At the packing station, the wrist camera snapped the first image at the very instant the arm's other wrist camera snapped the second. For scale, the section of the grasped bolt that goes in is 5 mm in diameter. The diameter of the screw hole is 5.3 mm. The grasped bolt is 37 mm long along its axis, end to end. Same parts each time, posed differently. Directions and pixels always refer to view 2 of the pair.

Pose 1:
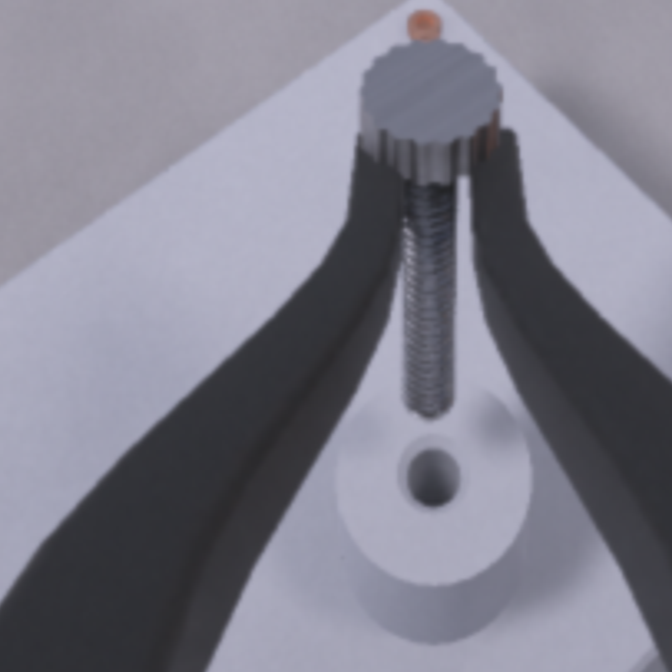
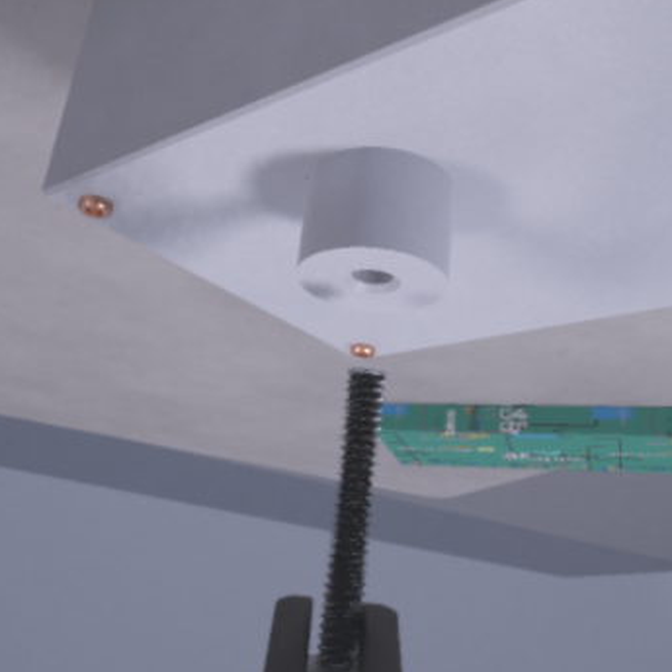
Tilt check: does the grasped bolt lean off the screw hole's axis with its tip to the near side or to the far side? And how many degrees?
near side, 12°
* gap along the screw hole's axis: 11 mm

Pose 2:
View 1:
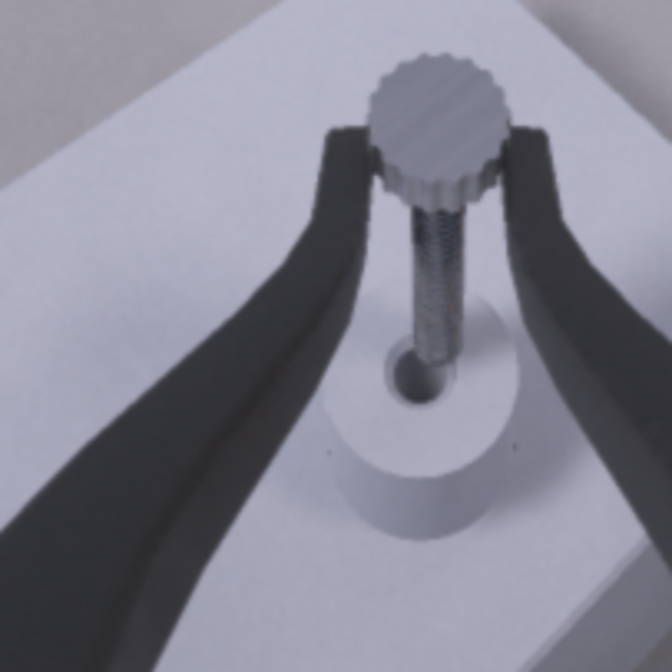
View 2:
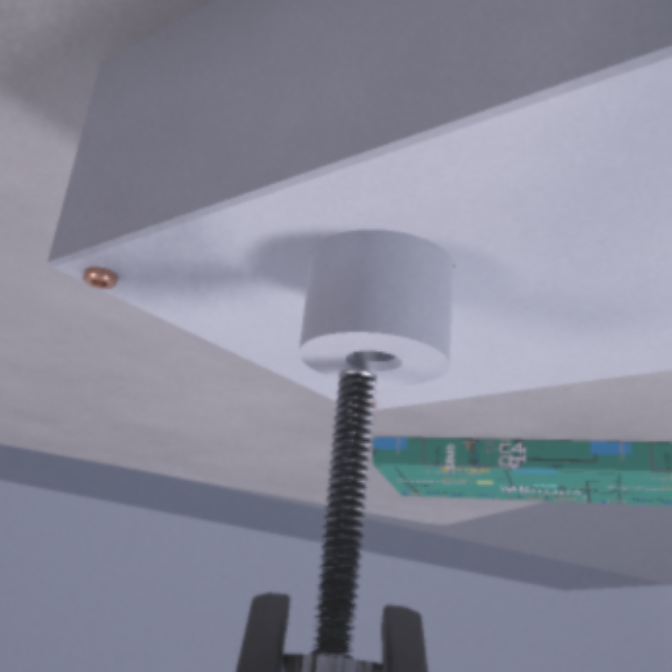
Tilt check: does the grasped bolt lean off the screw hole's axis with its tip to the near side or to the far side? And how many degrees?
0°
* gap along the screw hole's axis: 1 mm

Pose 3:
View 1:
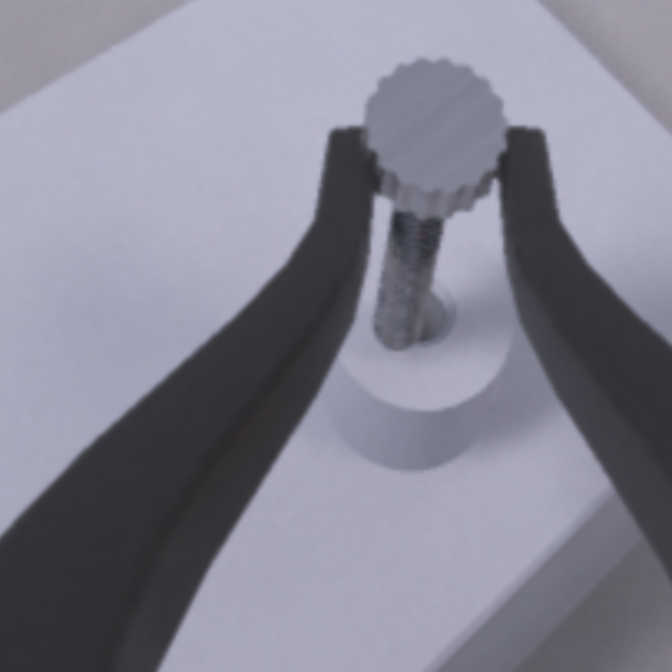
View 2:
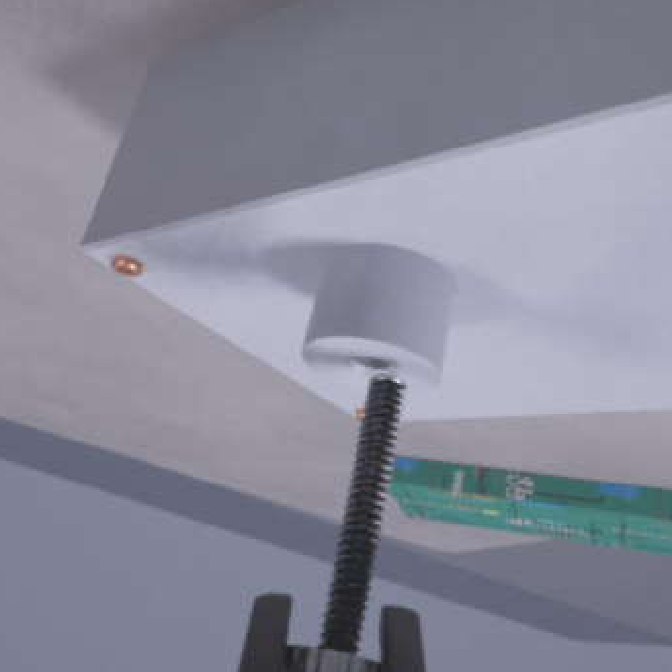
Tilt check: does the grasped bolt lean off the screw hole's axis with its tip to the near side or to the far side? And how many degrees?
far side, 2°
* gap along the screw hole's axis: 2 mm

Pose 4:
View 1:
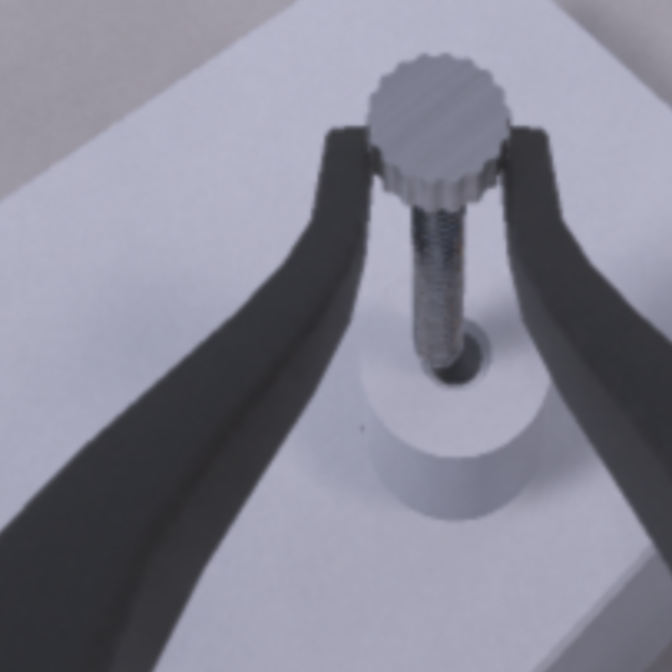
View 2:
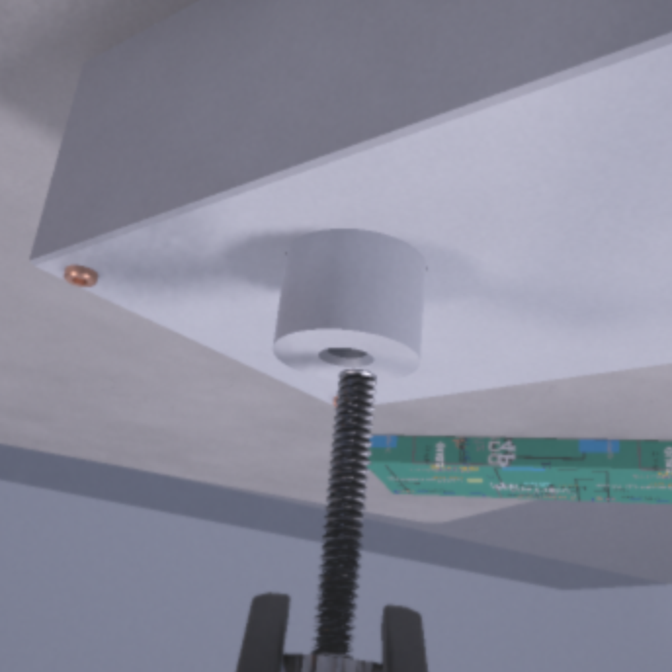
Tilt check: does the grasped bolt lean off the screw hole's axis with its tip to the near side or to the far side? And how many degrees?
0°
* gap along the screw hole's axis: 2 mm

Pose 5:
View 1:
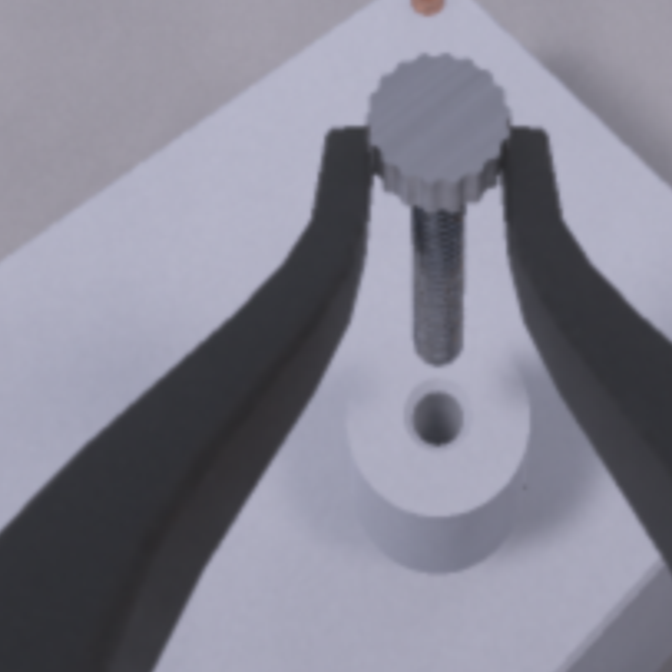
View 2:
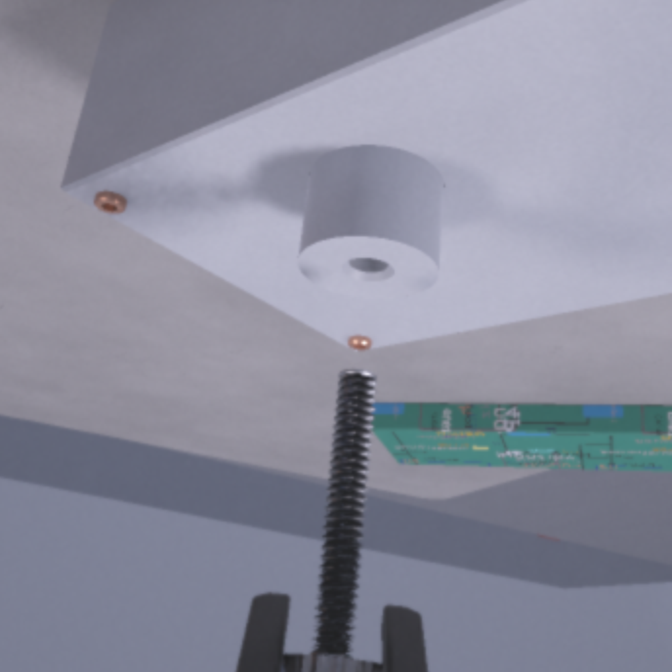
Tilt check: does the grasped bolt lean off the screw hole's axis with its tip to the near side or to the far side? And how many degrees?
0°
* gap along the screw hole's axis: 15 mm
